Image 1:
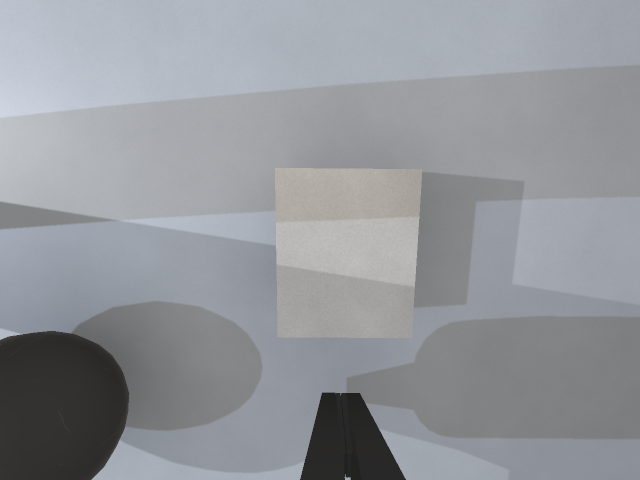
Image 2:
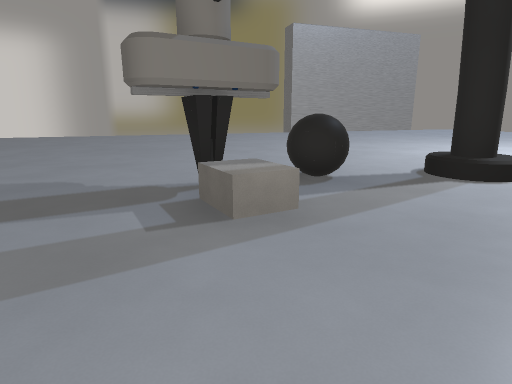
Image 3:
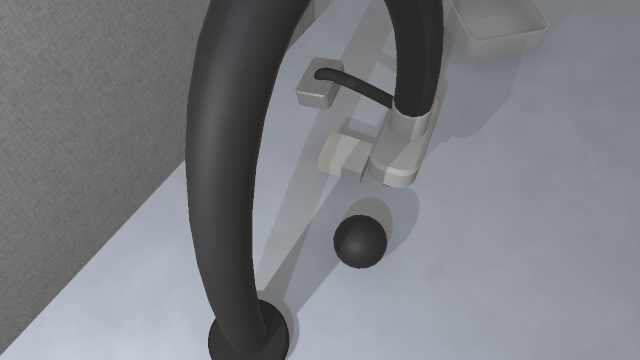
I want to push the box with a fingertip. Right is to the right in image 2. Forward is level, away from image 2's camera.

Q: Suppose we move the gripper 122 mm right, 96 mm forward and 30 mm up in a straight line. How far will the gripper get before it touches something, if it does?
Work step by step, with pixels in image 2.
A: Path of the gripper's tip: (209, 175) to (323, 135)
Height above the table: 10 mm to 39 mm
After 82 mm, a finger hits the ball at (287, 143).
Answer: About 82 mm
